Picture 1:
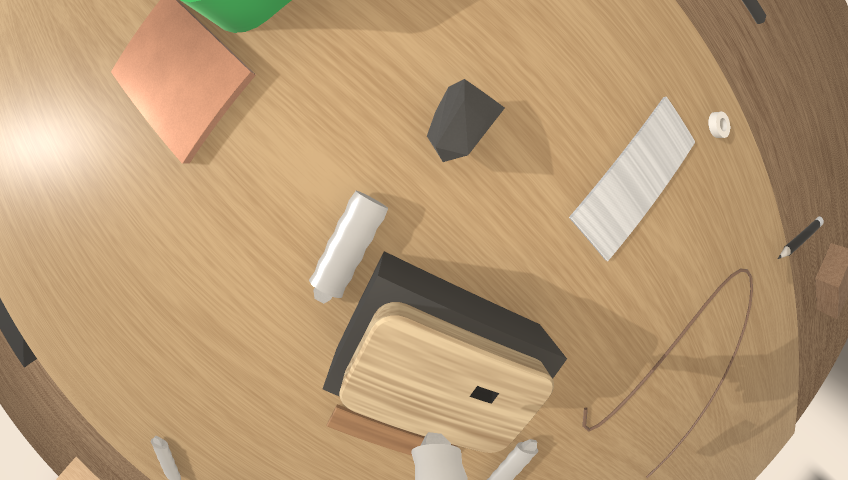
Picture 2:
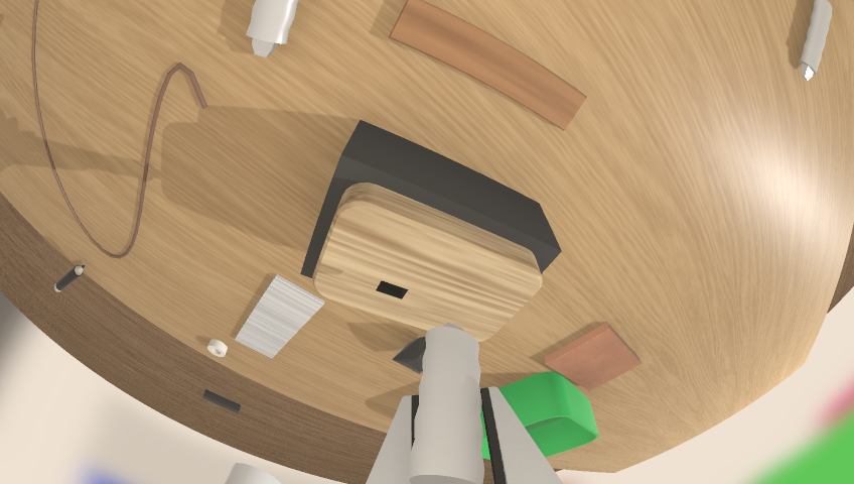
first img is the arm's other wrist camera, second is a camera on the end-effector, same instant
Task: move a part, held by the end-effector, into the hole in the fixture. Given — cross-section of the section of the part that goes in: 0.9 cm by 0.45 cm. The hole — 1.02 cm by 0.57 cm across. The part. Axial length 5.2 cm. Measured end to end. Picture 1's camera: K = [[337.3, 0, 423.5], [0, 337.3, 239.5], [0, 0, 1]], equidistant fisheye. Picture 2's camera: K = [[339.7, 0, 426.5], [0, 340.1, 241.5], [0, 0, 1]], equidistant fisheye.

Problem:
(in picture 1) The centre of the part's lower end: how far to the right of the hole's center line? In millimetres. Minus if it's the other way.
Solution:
-20.4
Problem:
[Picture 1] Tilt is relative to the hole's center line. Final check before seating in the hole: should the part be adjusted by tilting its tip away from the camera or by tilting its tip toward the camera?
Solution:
It should be adjusted by tilting its tip 14° away from the camera.
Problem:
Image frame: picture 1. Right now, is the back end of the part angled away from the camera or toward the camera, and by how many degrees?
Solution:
Away from the camera, 14 degrees
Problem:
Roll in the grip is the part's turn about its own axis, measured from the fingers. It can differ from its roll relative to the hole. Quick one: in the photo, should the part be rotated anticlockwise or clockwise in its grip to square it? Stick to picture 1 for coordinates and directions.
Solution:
It should be rotated anticlockwise in its grip.
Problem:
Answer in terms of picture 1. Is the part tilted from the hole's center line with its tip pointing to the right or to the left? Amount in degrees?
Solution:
left, 2°
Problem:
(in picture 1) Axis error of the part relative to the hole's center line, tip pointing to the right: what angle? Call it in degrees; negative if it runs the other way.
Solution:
-2
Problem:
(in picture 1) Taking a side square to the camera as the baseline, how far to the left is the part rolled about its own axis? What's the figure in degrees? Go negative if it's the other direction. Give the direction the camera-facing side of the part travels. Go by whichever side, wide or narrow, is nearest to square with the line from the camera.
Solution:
-31
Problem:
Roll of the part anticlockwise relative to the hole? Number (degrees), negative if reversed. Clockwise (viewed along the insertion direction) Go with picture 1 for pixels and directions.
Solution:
3
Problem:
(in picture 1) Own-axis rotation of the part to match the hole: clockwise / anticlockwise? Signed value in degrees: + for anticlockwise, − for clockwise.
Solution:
-3
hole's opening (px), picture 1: [484, 395]
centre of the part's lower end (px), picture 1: [433, 434]
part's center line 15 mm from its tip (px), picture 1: [440, 473]
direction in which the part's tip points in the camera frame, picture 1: [-0.13, -0.44, 0.89]
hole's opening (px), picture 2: [391, 290]
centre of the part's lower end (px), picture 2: [453, 327]
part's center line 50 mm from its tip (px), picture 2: [447, 476]
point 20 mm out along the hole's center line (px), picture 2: [387, 336]
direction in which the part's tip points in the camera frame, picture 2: [0.08, -0.43, 0.90]
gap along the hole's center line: 17.9 mm
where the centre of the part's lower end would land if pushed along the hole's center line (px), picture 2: [450, 286]
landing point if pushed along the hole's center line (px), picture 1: [429, 401]
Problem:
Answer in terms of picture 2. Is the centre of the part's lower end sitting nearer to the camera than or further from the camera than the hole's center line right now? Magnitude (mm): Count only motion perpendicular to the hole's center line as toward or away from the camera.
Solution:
nearer, 2.4 mm
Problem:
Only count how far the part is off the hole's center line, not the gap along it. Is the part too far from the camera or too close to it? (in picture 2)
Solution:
Too close to the camera, by 2.4 mm.
